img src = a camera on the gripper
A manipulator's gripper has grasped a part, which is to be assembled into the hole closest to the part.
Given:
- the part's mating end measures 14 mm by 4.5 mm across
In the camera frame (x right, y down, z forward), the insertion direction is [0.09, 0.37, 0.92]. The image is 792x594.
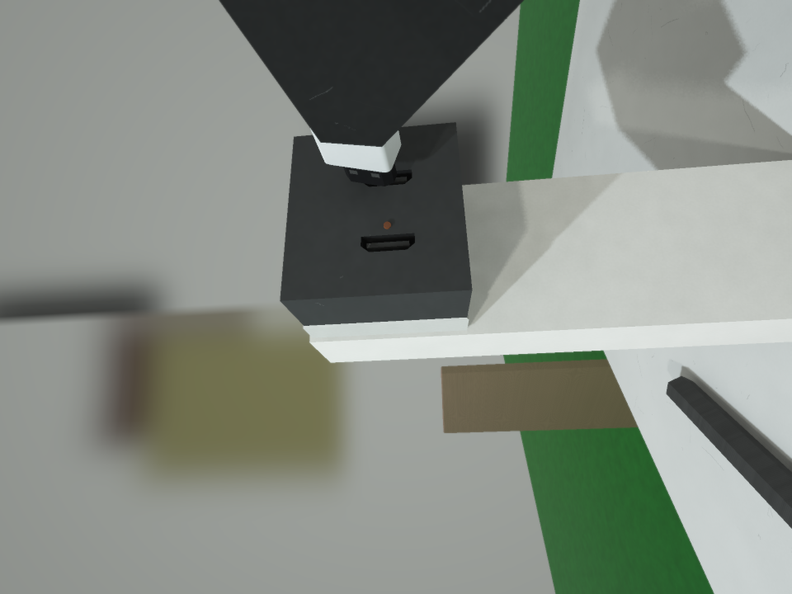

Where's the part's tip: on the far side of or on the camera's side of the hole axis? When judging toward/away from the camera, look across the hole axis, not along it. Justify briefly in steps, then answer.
Tip at x=370, y=178, hole at x=386, y=178
Gap along the axis ≈ 2.8 mm
Pushed straight in, it lands at x=372, y=184
Its miss has a component of 2.8 px towards the camera
Scale that way ≈ 2.96 px/mm
Offset = 2.8 / 2.96 = 0.9 mm
Answer: camera's side
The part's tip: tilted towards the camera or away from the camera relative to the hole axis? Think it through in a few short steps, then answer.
Tip at x=370, y=178
10 mm back along its center line: x=362, y=151
If it were straight, that would be at x=364, y=152
The difference has a component of 2.3 px away from the camera
At about 3.17 px/mm, that's 2.3 / 3.17 = 0.7 mm
Its back end leans asin(0.7 / 10) = 4° that way, so its tip points towards the camera
Answer: towards
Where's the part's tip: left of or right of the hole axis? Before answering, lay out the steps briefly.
Tip at x=370, y=178, hole at x=386, y=178
Gap along the axis ≈ 2.8 mm
Pushed straight in, it lands at x=372, y=184
Its miss has a component of 15.3 px left
Scale that way ≈ 3.6 px/mm
Offset = 15.3 / 3.6 = 4.2 mm
Answer: left
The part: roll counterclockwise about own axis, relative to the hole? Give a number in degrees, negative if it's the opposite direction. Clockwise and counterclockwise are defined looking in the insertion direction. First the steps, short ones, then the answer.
Across its tip, its midline runs from x=347, y=174 to x=394, y=181
Matched to the hole, that would run from x=345, y=181 to x=396, y=174
So it's rolled about 19° clockwise
Answer: -19
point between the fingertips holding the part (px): x=352, y=106
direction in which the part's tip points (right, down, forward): [0.16, 0.42, 0.89]
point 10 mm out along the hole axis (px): x=382, y=154
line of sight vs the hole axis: 38°
